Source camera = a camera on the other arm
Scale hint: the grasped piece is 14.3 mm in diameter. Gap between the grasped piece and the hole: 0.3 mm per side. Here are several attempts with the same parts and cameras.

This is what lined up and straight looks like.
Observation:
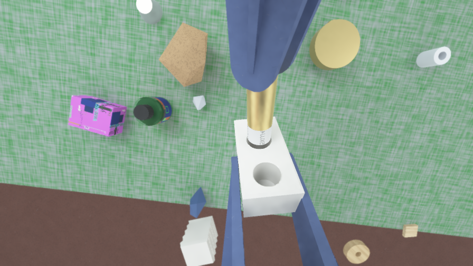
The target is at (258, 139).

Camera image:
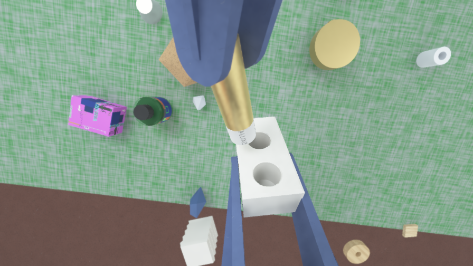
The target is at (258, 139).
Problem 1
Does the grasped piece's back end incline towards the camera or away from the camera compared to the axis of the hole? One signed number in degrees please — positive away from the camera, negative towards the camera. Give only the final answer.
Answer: -7
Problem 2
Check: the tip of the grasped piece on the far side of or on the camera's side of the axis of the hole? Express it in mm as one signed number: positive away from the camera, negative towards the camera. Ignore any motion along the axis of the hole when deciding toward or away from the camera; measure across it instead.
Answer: -9.0
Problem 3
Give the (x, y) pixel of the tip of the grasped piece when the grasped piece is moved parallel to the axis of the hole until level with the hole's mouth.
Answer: (243, 150)
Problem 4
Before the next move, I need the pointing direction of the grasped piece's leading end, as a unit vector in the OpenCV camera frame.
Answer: [0.20, 0.62, 0.76]

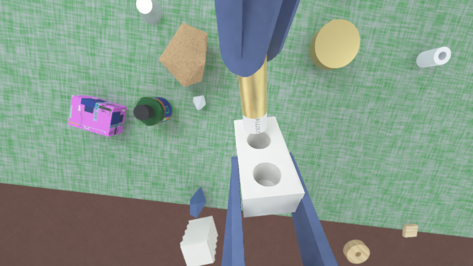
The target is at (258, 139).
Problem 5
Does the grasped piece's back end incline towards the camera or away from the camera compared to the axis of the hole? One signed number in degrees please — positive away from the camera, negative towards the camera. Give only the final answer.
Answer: 1
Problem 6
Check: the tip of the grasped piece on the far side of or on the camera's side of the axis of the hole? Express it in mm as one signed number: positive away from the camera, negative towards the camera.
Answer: 5.3
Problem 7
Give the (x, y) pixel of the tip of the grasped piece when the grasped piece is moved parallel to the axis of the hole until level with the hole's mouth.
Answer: (255, 133)
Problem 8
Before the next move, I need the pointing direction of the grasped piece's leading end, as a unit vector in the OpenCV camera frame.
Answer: [0.12, 0.73, 0.67]

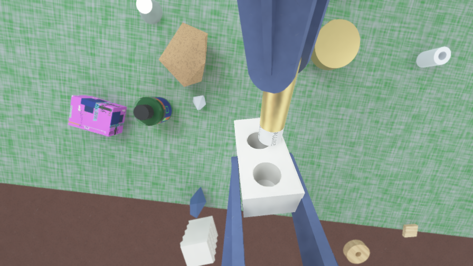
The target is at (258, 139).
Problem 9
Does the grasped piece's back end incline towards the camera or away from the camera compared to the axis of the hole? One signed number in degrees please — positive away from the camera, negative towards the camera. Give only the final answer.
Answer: -1
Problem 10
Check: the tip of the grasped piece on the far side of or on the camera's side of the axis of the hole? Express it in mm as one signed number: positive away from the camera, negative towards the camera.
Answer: 1.6
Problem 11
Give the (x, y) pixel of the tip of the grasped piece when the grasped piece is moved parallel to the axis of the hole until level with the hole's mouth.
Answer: (269, 138)
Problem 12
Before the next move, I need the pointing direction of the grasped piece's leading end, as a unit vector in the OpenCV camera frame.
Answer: [0.02, 0.71, 0.71]

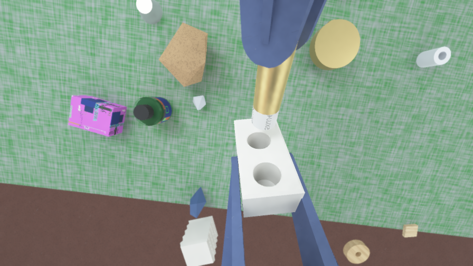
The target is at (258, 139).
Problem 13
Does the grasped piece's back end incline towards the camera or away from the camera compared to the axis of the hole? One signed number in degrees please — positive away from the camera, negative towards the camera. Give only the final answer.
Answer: -4
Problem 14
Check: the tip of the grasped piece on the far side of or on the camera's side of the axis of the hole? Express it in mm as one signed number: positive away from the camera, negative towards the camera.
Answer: 2.5
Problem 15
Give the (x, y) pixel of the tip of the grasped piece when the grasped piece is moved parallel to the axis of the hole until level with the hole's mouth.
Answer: (262, 136)
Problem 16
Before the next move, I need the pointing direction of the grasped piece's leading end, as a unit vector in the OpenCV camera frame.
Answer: [-0.02, 0.66, 0.75]

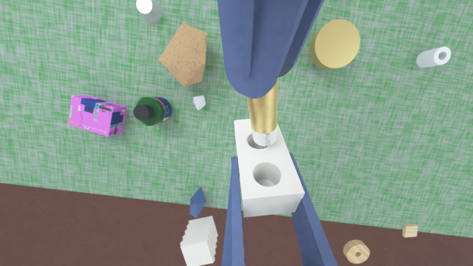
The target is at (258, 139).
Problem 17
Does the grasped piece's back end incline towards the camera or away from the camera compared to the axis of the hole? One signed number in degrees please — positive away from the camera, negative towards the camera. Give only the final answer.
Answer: -8
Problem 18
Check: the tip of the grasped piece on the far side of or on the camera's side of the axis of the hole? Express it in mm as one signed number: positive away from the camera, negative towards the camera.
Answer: -1.9
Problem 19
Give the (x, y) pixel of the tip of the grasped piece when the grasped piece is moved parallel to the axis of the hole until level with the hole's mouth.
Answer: (264, 142)
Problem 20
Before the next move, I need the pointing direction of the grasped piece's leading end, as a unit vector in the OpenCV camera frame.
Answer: [0.17, 0.62, 0.77]

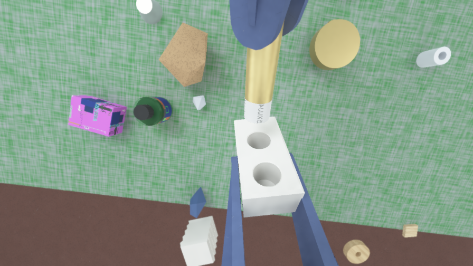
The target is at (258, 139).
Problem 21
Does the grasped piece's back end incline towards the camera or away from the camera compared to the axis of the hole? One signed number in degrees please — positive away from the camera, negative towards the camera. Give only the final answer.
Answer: 7
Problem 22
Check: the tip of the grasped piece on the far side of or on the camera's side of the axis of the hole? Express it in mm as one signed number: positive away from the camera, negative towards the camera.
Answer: 1.0
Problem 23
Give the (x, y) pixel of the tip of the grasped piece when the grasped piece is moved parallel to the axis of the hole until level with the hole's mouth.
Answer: (255, 138)
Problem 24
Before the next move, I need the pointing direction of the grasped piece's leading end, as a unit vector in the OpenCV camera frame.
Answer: [-0.01, 0.79, 0.61]

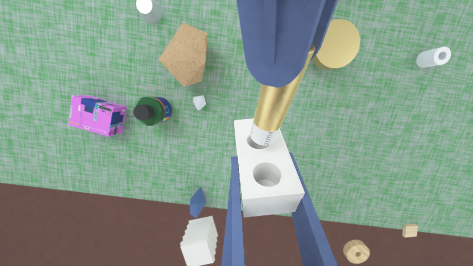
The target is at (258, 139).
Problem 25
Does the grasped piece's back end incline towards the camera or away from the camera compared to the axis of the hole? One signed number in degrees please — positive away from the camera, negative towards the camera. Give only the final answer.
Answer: -5
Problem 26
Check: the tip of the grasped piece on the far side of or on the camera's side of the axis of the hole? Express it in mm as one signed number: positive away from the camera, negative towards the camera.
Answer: -6.3
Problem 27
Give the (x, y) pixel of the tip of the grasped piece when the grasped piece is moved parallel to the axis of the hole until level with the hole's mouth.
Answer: (261, 147)
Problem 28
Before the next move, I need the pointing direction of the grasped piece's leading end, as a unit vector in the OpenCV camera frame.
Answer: [-0.10, 0.64, 0.76]
